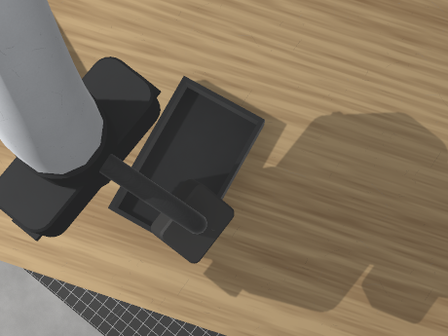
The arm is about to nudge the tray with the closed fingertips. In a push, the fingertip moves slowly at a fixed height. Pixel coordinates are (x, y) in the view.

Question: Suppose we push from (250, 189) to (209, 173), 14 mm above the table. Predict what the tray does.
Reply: It slides along with almost no turn.
